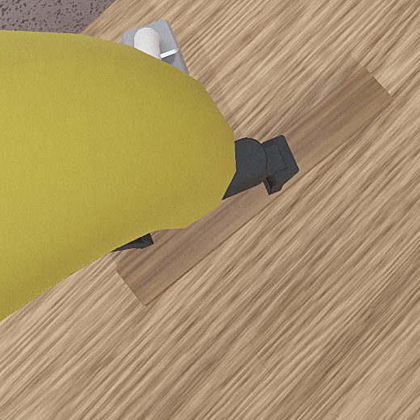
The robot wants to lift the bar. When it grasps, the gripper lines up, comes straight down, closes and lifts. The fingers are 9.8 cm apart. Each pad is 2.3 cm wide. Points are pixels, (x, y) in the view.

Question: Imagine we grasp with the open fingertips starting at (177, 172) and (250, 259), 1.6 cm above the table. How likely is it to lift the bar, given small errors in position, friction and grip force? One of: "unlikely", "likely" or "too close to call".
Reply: too close to call
